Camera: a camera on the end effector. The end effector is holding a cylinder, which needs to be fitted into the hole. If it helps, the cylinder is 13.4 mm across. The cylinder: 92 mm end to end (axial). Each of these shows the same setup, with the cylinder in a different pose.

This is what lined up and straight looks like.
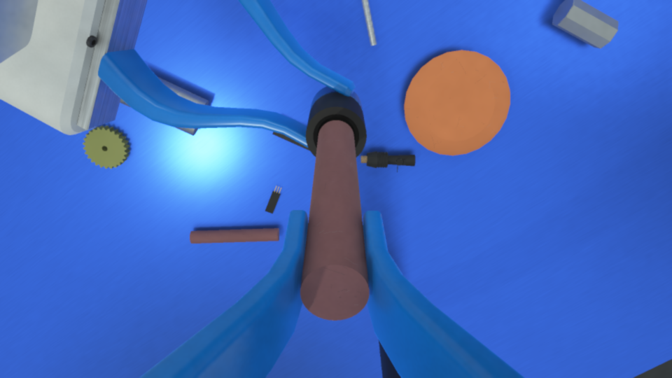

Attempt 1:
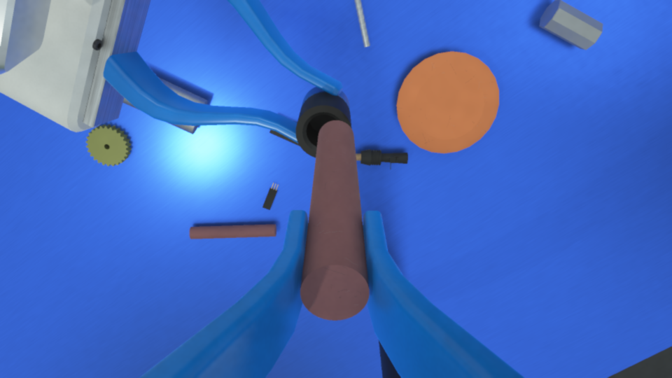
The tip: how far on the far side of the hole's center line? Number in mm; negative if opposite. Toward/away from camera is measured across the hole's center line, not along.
-3.6

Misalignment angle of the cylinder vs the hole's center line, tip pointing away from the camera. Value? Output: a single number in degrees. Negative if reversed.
0
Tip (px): (336, 137)
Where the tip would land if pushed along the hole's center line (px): (336, 125)
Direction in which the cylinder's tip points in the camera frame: [0.00, -0.43, 0.90]
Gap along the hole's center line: 15.3 mm

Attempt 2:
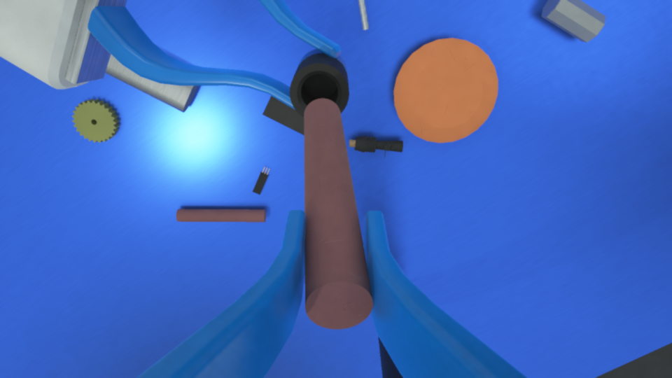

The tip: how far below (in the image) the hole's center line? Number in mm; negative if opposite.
5.0

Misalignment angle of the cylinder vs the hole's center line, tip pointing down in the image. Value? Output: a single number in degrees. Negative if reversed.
-7
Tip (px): (322, 115)
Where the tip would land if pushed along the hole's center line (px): (323, 106)
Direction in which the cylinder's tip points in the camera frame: [-0.06, -0.54, 0.84]

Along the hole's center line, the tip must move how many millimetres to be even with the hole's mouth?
Can't tell exactly when looking along the axis: about 8 to 27 mm. A look from the side would help.

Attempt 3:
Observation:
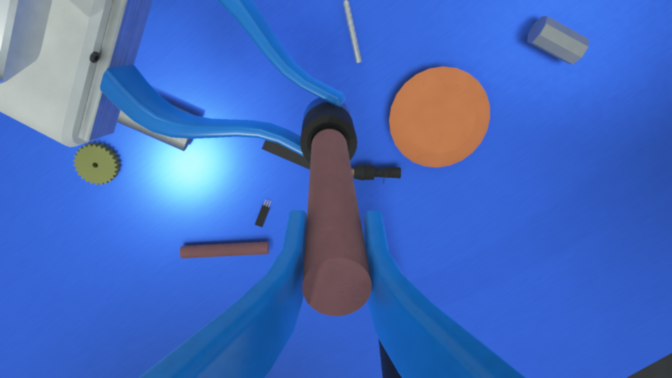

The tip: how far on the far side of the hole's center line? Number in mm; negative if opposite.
-2.4

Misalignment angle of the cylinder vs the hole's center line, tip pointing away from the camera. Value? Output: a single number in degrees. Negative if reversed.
1
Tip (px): (329, 146)
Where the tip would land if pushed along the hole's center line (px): (328, 137)
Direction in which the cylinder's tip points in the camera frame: [-0.03, -0.38, 0.92]
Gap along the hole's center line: 11.4 mm
